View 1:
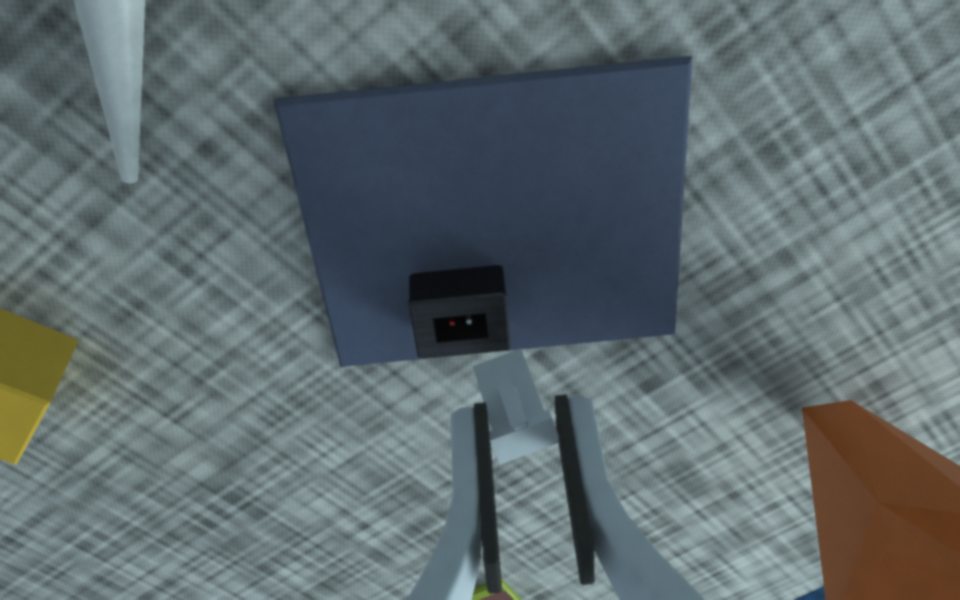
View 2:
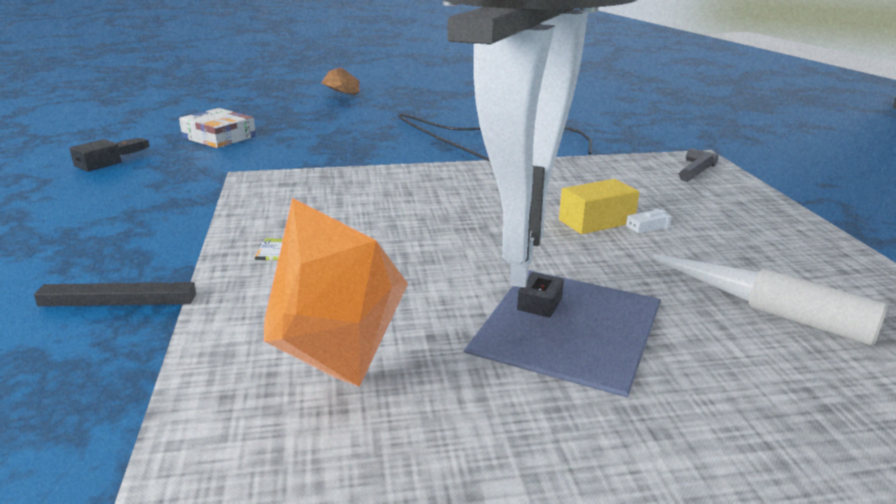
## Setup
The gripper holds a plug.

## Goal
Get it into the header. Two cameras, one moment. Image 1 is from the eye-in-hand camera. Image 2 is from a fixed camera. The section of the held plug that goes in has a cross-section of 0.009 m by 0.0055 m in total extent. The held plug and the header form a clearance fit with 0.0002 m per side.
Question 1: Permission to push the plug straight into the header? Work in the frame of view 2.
Not yet. Swing the plug's tail end 9 degrees to the far side, pivoting on its tip. Roll it 12 degrees clockwise, as seen from its tail end. Shift the plug 8.3 mm right and 4.1 mm to the far side. Then push it straight in.
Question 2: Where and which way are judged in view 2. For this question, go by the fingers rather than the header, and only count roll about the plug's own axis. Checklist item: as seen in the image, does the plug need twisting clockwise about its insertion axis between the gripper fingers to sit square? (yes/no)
Yes
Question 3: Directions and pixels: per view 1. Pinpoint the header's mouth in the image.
(460, 328)
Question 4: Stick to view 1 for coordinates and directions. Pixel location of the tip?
(500, 367)
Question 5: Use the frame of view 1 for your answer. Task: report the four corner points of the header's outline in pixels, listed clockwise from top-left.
(432, 318), (486, 312), (488, 338), (436, 343)
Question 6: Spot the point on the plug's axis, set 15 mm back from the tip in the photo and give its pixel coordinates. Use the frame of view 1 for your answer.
(520, 425)
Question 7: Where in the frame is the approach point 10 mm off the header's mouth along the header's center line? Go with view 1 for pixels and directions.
(462, 367)
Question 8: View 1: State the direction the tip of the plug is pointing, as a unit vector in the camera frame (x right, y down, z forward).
[-0.20, -0.58, 0.79]
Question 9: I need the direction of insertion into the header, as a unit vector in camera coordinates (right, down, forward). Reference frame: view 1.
[-0.05, -0.62, 0.78]
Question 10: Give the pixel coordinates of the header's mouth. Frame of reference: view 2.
(541, 284)
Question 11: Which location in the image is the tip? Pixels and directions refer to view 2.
(519, 279)
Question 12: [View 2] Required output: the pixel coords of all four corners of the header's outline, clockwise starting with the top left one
(538, 277), (552, 280), (545, 291), (530, 288)
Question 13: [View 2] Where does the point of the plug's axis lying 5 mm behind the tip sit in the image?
(519, 268)
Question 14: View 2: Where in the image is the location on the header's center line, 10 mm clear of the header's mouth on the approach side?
(543, 260)
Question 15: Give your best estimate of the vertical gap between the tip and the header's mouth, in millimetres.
3.5 mm
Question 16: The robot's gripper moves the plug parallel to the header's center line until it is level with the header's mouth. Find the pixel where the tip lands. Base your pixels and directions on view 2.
(518, 287)
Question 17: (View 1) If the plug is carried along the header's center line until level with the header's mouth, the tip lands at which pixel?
(499, 353)
